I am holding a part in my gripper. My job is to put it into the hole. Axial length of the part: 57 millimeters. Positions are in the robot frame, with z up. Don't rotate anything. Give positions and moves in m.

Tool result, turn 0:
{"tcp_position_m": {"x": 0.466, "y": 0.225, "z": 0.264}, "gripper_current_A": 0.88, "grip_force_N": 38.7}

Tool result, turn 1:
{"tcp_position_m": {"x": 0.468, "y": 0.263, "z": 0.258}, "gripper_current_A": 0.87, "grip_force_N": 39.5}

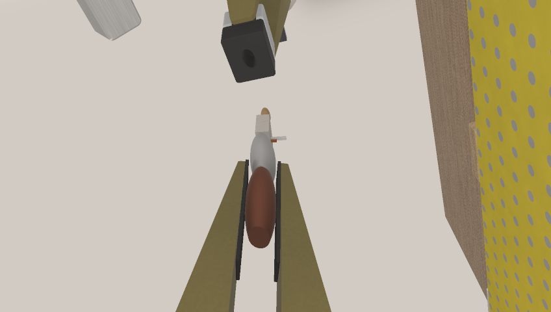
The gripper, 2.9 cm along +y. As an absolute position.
{"x": 0.468, "y": 0.292, "z": 0.258}
